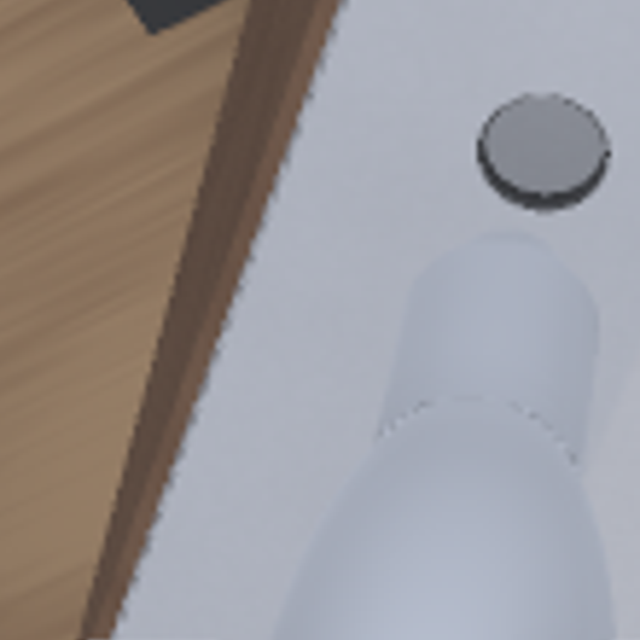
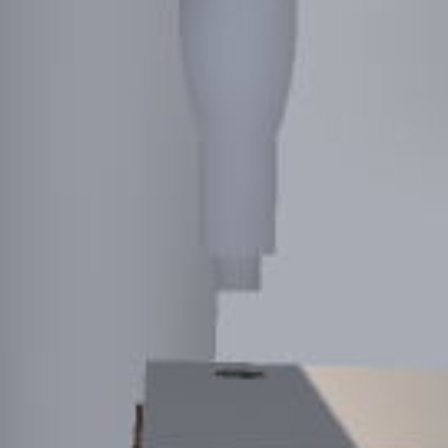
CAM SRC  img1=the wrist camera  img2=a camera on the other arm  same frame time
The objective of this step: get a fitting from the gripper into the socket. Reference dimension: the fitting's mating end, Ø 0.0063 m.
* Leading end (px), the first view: (509, 278)
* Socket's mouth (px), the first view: (543, 153)
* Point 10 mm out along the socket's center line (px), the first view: (535, 244)
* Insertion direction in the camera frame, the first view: [0.03, -0.57, 0.82]
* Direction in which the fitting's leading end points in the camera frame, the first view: [0.06, -0.57, 0.82]
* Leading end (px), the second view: (237, 289)
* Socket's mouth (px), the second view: (240, 374)
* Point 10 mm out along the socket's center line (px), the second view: (242, 301)
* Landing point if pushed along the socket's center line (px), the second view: (234, 375)
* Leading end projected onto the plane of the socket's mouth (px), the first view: (519, 171)
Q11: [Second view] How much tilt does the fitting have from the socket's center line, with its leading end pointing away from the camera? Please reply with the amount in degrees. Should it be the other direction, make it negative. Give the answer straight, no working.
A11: 1
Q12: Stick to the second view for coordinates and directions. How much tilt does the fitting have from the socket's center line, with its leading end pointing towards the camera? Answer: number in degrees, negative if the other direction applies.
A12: -1
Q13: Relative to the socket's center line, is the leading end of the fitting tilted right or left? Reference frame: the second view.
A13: Right
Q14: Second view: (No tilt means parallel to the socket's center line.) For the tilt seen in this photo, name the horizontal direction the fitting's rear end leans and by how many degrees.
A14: Left, 2°
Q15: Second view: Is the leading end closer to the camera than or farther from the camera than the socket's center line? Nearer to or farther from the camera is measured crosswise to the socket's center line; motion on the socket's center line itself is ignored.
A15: Closer
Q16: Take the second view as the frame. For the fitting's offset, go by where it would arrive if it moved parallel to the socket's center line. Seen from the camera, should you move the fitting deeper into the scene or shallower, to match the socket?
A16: Deeper
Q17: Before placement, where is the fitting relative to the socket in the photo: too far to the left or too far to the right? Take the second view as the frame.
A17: It's too far to the left.
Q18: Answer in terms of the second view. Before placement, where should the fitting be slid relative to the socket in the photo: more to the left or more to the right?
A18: It should be slid more to the right.
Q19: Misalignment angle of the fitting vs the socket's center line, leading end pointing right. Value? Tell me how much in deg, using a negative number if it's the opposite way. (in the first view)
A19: 2
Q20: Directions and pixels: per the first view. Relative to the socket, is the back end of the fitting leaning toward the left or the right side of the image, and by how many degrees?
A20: Toward the left side, 2 degrees
